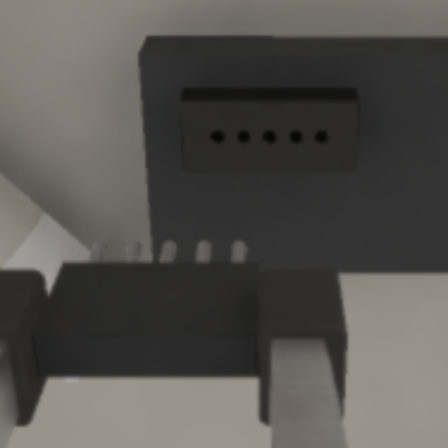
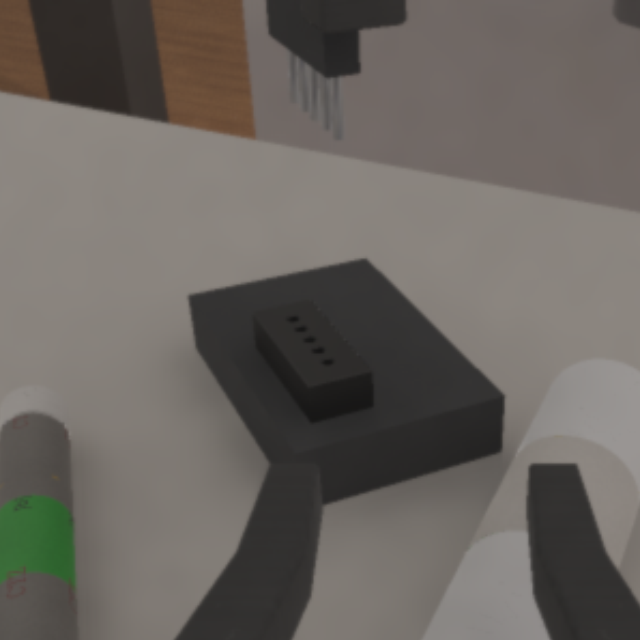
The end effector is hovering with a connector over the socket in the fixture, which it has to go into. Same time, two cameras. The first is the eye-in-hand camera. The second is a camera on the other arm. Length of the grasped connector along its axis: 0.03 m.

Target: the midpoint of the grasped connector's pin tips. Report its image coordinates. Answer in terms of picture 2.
x=316, y=119
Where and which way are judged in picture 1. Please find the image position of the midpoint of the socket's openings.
x=269, y=137
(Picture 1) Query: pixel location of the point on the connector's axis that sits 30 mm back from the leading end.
x=146, y=355
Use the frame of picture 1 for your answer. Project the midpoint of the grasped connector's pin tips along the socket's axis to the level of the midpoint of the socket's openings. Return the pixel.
x=194, y=133
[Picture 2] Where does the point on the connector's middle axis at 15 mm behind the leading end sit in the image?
x=311, y=27
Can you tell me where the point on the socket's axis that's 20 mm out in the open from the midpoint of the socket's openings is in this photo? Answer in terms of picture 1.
x=269, y=174
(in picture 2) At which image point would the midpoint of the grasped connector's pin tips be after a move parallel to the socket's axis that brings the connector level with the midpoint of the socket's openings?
x=332, y=372
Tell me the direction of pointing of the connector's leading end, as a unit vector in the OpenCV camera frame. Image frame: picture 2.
[-0.02, 0.77, 0.64]
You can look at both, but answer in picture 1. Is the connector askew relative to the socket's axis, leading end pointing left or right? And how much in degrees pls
0.0 degrees
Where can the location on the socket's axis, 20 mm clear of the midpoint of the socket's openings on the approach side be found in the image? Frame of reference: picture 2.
x=303, y=253
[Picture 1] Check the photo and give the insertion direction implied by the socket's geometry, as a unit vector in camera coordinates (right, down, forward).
[-0.01, -0.50, 0.87]
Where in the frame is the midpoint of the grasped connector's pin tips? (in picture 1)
x=169, y=247
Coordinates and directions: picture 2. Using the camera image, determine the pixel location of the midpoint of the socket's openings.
x=309, y=339
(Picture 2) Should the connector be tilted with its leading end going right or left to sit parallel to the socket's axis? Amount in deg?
0.0 degrees
